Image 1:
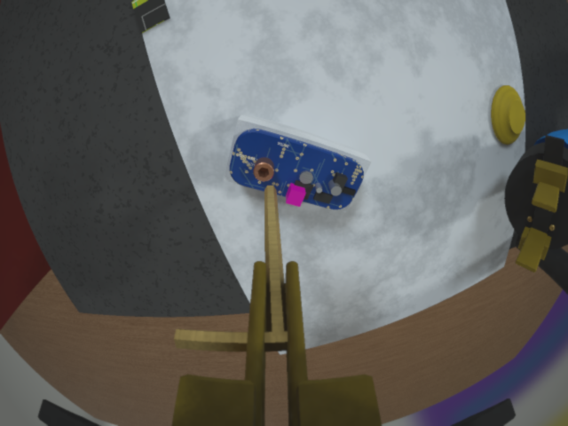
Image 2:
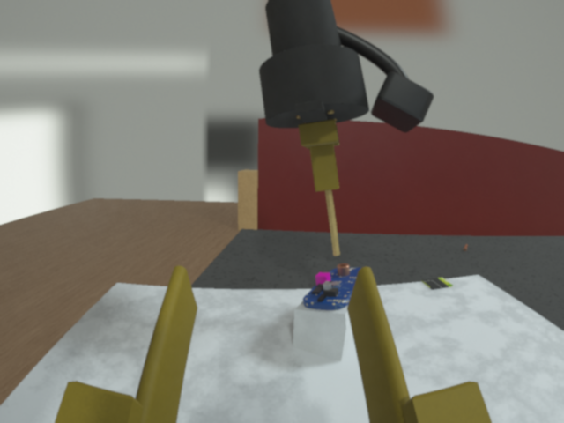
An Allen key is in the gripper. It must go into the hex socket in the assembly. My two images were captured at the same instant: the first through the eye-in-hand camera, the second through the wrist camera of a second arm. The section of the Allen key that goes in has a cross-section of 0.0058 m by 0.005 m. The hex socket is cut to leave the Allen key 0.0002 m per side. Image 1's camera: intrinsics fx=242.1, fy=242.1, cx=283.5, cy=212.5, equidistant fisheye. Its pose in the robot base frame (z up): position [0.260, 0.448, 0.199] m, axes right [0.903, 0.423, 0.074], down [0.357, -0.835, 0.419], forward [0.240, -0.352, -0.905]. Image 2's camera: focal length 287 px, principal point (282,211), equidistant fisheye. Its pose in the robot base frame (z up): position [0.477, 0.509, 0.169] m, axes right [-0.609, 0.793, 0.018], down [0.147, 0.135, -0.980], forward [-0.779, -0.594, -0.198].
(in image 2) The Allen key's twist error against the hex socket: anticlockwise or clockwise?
The twist error is anticlockwise.

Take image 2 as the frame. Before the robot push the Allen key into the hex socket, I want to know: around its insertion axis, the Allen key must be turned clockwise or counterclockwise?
Clockwise

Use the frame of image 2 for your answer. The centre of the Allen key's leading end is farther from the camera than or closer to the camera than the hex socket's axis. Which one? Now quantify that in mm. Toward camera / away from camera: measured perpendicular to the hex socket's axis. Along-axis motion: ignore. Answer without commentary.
3 mm closer

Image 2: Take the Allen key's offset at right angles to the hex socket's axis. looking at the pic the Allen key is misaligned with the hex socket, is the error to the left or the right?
to the left

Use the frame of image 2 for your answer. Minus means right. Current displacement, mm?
4 mm

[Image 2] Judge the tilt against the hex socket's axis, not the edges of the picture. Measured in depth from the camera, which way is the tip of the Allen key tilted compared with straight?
Away from the camera

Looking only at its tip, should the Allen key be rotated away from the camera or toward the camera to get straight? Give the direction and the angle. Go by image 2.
Toward the camera, 3°
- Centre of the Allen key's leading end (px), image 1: (270,189)
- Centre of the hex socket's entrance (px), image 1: (263,172)
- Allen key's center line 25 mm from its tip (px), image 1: (271,221)
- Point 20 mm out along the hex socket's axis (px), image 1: (261,192)
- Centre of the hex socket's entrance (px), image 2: (342,265)
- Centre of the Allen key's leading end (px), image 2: (336,255)
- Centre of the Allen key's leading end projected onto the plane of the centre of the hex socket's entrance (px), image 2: (337,267)
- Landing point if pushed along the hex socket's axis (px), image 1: (270,179)
